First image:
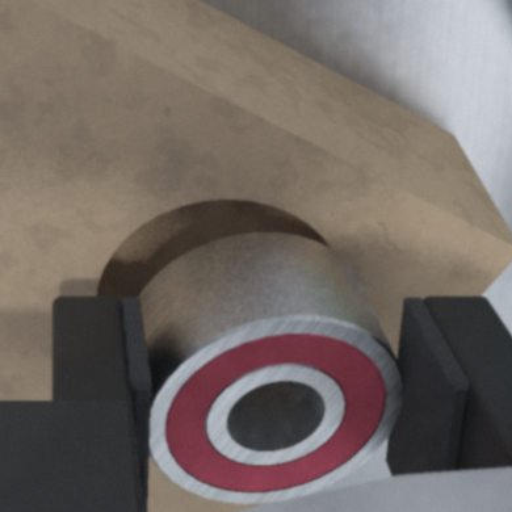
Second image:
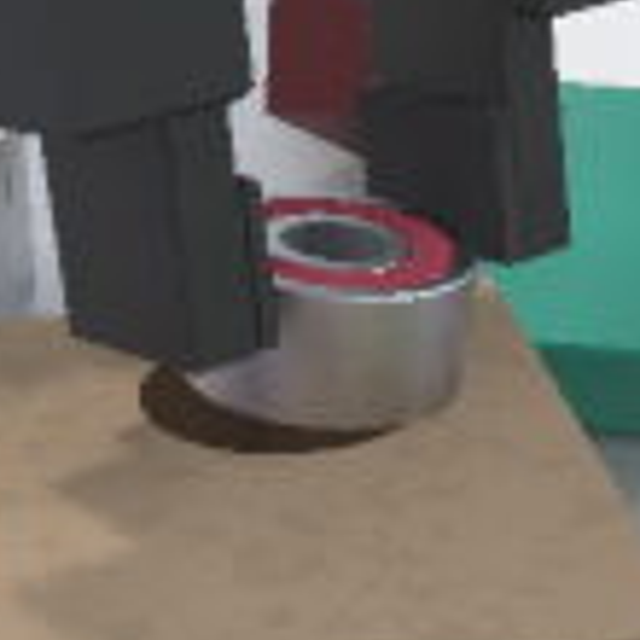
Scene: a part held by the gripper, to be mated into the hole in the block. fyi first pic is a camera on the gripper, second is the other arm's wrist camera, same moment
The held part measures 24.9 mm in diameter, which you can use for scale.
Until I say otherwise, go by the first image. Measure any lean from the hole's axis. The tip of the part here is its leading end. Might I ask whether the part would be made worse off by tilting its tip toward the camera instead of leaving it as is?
Yes

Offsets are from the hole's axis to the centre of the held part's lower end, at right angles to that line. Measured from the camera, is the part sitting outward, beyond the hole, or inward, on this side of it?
Outward

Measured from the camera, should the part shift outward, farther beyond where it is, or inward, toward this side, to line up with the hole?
Inward

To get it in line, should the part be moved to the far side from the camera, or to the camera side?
To the camera side, 2.2 mm.

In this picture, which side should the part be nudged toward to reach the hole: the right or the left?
It should be nudged toward the left.

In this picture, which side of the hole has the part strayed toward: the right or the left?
It has strayed toward the right.

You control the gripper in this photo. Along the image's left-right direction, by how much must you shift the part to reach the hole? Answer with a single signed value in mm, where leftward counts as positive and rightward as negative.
+2.0 mm

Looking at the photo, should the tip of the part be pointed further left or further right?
It should be pointed further right.

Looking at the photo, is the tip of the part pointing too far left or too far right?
It's pointing too far left.

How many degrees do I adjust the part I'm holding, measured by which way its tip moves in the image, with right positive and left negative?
5°
